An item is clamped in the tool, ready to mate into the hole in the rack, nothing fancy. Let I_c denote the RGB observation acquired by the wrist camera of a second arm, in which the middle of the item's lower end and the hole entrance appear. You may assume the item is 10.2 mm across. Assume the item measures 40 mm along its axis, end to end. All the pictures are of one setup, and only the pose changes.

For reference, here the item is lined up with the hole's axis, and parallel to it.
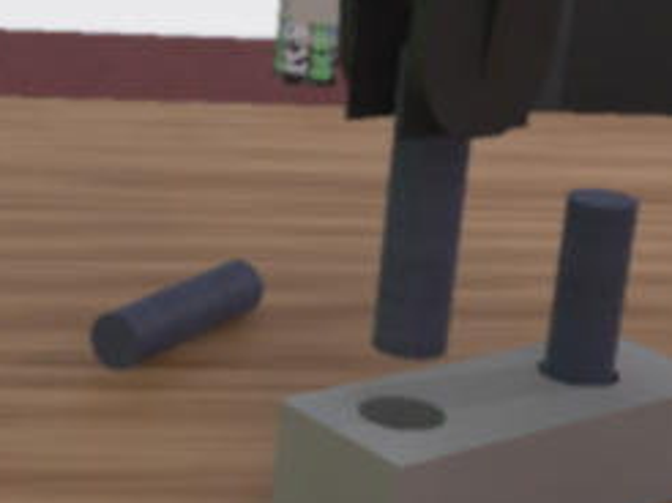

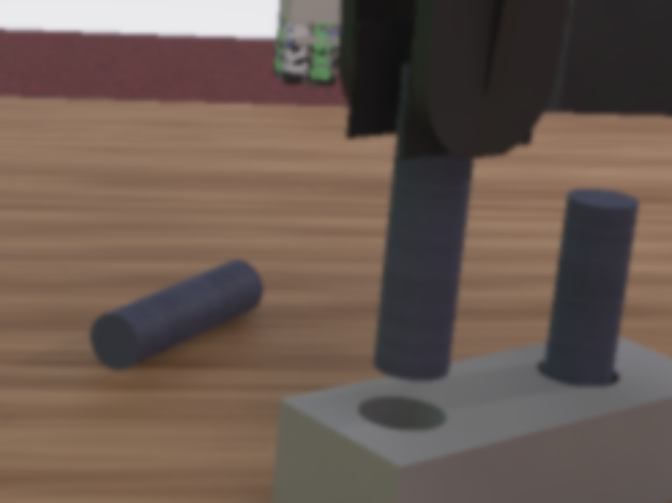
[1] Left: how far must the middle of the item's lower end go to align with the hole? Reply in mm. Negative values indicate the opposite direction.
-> 1
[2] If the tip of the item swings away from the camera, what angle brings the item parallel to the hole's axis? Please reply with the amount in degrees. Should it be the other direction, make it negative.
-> -0.2
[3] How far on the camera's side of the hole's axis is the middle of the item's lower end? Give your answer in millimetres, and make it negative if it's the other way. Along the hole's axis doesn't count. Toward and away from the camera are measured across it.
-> 4
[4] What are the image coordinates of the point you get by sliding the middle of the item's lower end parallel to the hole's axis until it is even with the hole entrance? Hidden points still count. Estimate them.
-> (404, 424)
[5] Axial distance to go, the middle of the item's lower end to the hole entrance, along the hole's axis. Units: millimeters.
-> 8 mm

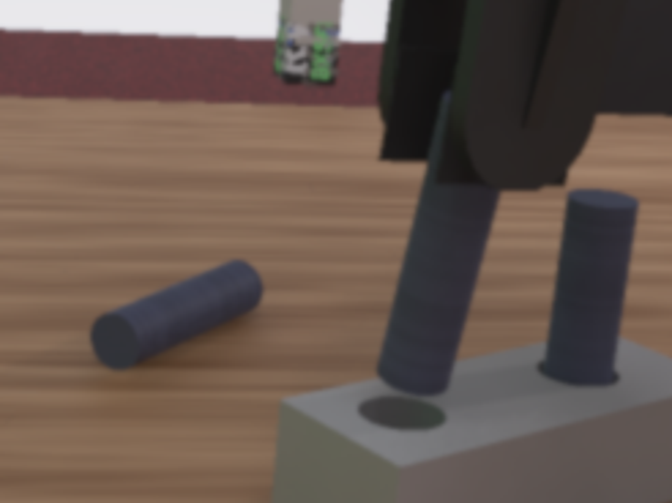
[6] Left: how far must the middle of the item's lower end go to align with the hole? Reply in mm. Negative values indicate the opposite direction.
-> 1
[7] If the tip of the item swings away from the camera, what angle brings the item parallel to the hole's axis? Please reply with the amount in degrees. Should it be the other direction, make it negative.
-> -7.4
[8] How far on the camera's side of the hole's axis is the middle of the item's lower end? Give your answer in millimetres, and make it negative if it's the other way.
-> -2
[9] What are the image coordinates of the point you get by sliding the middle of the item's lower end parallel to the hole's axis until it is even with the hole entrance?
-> (408, 408)
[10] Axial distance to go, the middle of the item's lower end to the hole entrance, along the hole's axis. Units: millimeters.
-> 5 mm

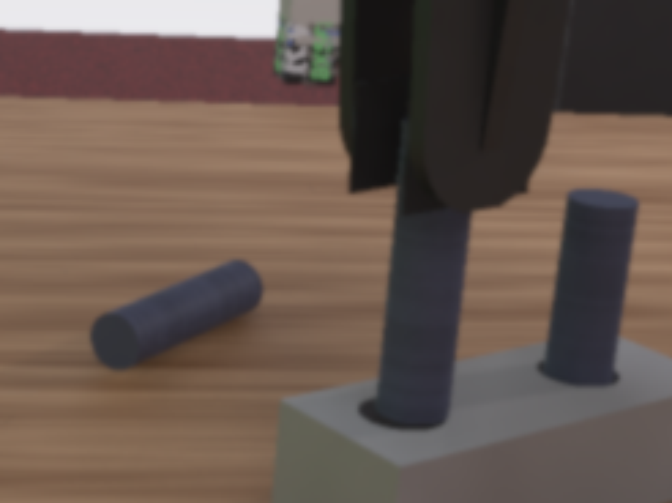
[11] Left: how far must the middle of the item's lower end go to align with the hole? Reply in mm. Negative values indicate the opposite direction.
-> 1
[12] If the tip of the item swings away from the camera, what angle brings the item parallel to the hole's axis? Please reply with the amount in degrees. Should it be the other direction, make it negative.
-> -0.3
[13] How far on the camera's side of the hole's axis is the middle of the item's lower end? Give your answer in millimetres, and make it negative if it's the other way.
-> -1
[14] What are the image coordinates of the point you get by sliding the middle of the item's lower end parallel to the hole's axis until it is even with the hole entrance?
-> (412, 410)
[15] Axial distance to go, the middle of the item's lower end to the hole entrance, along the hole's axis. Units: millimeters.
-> 0 mm

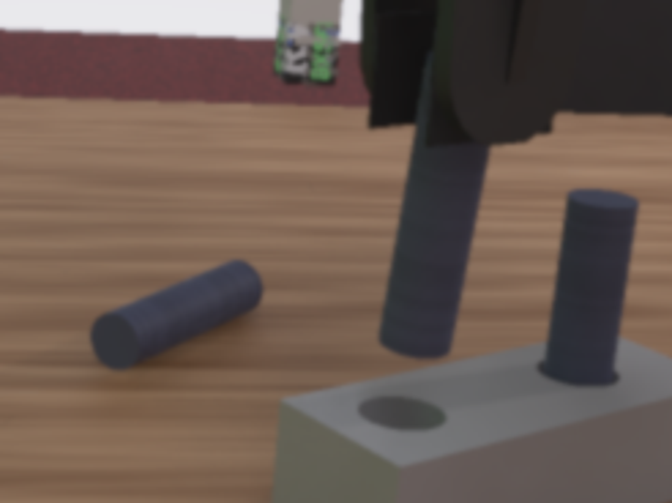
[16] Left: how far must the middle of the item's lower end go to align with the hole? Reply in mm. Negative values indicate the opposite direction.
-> 1
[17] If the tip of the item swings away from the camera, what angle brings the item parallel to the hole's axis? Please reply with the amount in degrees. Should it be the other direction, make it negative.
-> -4.5
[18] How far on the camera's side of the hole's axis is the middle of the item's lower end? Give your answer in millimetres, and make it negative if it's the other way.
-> -4
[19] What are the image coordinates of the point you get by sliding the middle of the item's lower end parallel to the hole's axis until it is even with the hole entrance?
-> (407, 402)
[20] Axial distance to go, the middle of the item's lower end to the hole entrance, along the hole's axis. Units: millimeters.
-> 9 mm

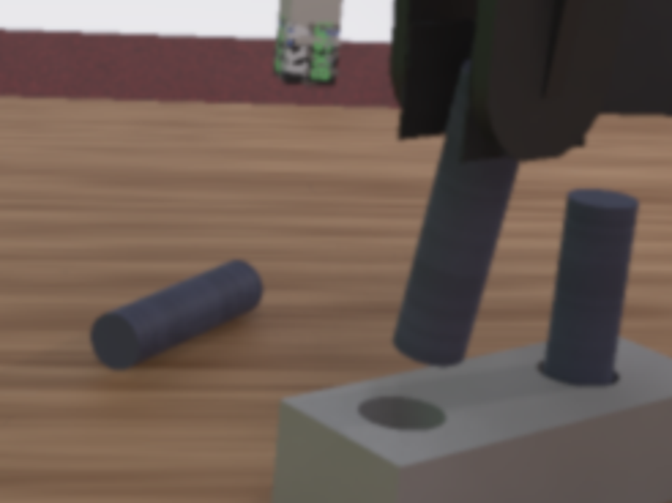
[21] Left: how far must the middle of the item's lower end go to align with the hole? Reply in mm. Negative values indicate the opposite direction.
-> 3
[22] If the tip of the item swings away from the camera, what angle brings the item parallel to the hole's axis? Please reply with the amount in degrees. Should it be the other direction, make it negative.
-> -8.4
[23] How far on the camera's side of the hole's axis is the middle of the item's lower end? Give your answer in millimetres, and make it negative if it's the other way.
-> -3
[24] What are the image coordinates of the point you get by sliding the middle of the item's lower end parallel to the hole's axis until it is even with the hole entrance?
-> (421, 407)
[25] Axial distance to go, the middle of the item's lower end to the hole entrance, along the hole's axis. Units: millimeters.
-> 9 mm

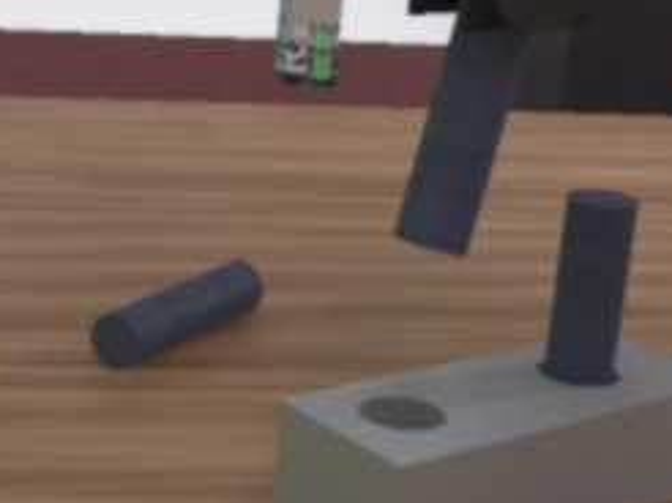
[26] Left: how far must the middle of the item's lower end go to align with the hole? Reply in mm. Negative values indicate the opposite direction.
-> 1
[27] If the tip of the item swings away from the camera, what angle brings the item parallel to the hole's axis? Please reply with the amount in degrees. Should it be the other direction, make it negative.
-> 11.5
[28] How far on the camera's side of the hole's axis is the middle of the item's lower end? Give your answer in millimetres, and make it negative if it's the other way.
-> -1
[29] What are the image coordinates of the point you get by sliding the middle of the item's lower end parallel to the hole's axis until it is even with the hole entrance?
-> (410, 411)
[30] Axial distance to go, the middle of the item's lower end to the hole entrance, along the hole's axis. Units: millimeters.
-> 24 mm

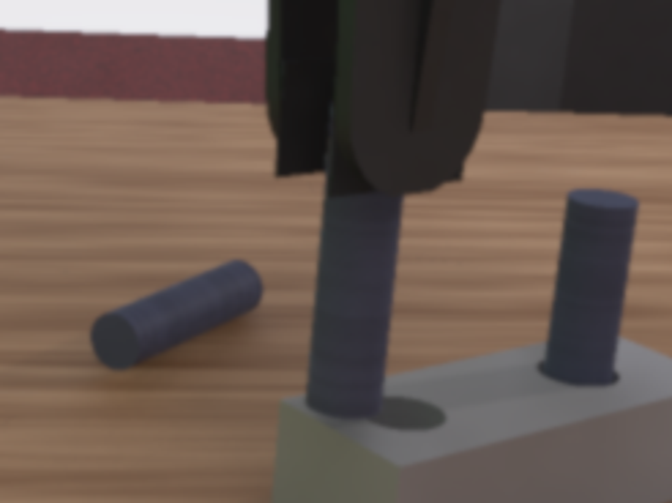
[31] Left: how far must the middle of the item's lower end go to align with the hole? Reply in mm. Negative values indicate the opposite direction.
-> -8
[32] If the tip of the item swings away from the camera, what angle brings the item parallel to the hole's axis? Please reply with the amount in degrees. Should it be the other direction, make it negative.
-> 0.0
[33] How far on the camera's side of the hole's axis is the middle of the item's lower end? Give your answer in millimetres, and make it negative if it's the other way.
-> 8
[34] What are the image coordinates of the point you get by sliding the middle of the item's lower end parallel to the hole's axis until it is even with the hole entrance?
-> (340, 429)
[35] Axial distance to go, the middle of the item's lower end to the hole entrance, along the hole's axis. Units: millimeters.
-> 4 mm
